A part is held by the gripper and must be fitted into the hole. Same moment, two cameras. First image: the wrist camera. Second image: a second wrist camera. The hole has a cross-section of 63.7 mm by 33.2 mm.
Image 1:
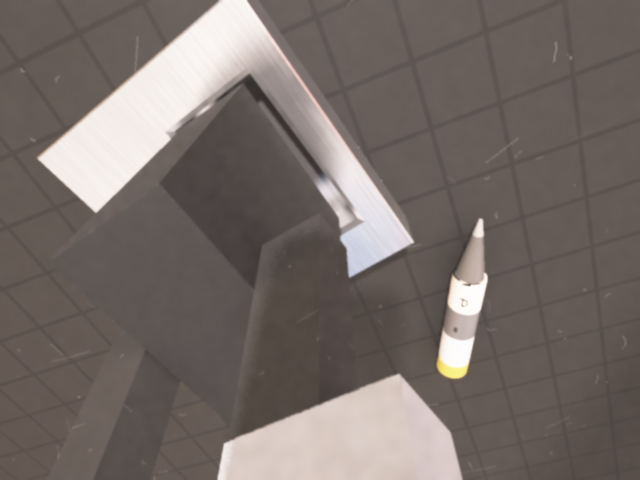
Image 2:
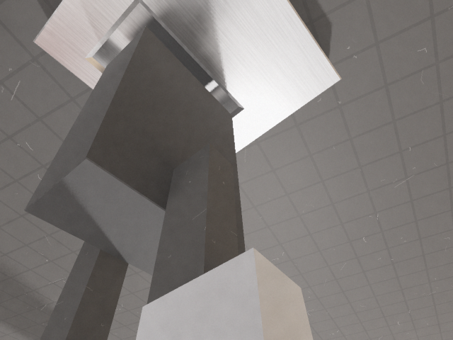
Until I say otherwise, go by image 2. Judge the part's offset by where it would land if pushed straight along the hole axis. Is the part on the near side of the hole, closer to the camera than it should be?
No

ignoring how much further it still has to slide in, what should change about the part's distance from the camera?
make it closer

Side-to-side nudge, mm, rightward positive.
-3 mm

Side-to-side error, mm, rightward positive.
3 mm

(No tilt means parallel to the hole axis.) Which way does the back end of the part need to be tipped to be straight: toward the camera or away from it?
The back end needs to be tipped toward the camera.

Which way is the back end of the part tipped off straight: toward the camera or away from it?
The back end is tipped away from the camera.

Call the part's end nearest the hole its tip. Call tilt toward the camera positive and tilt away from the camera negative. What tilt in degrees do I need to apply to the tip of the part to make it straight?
-2.1°
